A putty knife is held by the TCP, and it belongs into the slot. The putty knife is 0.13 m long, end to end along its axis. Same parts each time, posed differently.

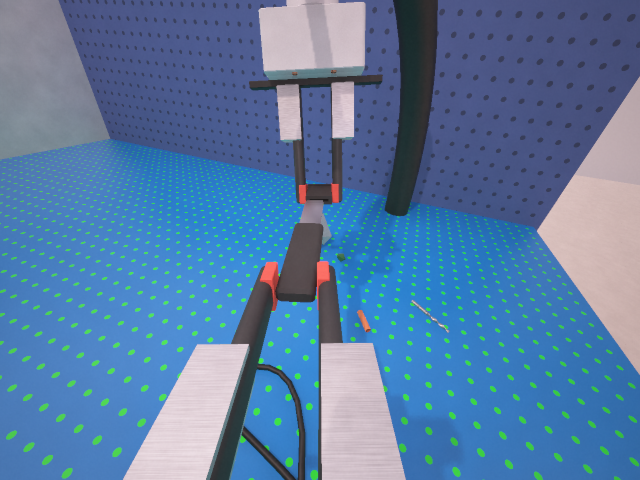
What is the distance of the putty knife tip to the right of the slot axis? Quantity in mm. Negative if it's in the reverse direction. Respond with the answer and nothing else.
-3.8
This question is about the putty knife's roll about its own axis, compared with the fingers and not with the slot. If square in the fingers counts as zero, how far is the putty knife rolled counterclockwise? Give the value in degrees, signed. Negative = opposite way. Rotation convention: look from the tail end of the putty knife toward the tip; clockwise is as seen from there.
0
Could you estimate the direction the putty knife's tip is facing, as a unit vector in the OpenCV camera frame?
[0.07, -0.56, 0.82]

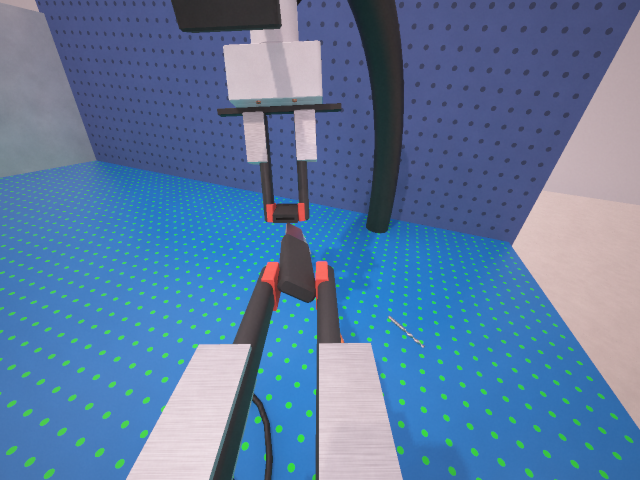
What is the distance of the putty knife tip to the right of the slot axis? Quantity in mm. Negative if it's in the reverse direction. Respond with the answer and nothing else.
11.1
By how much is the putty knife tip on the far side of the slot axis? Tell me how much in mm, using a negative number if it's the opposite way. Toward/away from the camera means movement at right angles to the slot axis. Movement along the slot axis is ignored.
4.5
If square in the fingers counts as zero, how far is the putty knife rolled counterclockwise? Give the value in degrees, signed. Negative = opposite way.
-31
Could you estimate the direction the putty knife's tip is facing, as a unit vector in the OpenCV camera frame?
[-0.11, -0.34, 0.93]
